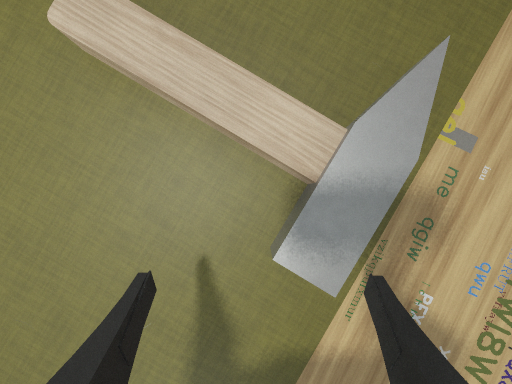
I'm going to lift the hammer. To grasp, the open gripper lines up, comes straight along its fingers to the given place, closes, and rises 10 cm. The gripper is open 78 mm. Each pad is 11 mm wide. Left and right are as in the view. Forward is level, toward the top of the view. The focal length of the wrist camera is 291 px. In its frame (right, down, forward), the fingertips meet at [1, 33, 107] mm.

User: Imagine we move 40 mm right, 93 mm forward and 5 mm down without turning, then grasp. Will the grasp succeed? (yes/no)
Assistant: no

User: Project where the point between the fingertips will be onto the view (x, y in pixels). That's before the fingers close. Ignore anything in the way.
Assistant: [362, 37]

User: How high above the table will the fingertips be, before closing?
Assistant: 42 mm

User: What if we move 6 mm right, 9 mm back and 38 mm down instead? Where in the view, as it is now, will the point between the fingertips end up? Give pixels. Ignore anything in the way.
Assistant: [271, 278]

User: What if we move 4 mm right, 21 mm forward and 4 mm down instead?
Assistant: [269, 223]

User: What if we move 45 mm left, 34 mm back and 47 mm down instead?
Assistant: [174, 319]
